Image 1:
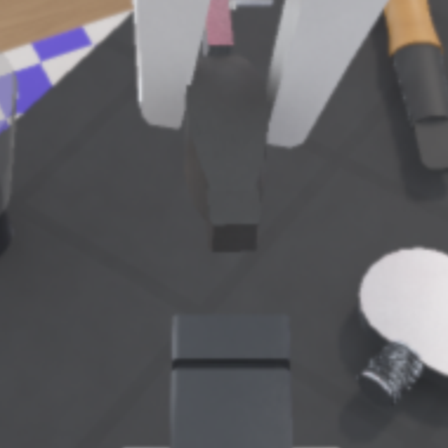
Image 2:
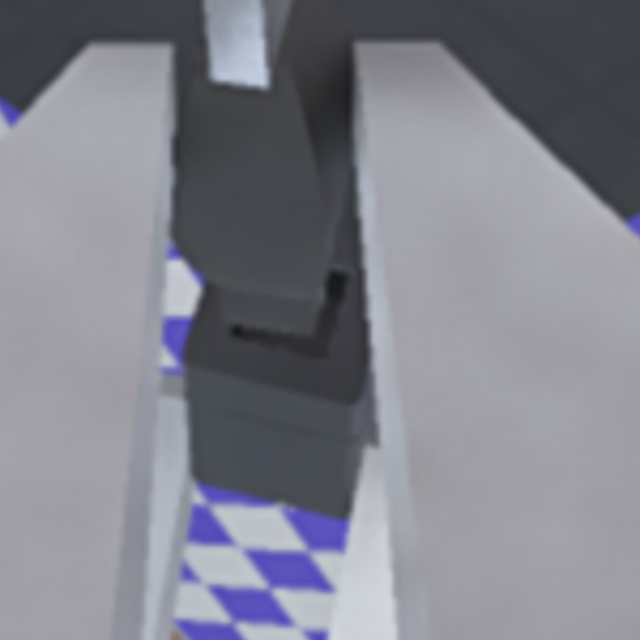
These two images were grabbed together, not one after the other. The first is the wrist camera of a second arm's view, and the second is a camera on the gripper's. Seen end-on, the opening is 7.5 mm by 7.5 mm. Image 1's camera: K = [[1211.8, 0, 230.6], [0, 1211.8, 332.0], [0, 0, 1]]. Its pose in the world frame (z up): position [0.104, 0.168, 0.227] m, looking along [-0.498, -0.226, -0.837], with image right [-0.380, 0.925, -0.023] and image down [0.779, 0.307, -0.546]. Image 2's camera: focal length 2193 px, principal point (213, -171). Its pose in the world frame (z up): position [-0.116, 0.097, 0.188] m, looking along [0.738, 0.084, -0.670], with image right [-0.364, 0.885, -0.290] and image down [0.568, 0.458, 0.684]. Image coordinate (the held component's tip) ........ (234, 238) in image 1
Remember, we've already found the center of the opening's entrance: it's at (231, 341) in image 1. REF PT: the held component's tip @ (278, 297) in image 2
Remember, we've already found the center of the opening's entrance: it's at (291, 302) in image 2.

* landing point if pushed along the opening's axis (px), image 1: (234, 320)
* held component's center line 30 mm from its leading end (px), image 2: (258, 19)
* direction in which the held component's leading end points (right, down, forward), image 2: [0.06, 0.72, 0.69]
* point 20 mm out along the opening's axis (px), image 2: (291, 171)
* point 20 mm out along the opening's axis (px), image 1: (231, 209)
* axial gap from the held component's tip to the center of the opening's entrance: 1.2 cm
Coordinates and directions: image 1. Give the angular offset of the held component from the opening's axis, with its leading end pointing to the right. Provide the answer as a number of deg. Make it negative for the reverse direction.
4.0
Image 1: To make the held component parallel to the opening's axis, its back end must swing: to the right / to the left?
right
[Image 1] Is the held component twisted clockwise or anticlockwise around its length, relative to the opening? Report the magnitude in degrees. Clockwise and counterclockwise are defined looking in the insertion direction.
anticlockwise, 2.3°
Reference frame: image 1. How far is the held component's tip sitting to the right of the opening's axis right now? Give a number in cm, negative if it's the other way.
0.0
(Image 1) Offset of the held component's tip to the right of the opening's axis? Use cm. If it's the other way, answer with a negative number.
0.0
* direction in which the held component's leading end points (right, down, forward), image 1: [0.07, 0.83, -0.56]
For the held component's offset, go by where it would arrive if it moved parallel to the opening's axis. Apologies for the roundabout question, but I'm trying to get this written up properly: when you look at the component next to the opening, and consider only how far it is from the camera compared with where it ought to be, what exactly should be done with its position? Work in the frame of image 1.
Move it farther from the camera
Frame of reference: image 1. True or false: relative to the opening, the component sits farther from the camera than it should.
False
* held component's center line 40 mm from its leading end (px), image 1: (215, 24)
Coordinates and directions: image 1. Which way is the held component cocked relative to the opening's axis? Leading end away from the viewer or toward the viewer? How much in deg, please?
toward, 6.5°
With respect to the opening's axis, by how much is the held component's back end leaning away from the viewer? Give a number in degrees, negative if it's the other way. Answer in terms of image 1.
6.5
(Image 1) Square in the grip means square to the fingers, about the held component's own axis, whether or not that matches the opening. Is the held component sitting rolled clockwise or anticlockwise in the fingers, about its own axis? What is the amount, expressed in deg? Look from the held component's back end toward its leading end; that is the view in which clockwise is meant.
clockwise, 13.0°
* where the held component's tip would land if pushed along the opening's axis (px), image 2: (278, 369)
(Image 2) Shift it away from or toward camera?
Away
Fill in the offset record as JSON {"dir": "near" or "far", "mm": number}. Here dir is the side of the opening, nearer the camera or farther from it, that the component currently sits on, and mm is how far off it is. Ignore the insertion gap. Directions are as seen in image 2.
{"dir": "near", "mm": 6}
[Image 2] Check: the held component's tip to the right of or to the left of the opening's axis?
left
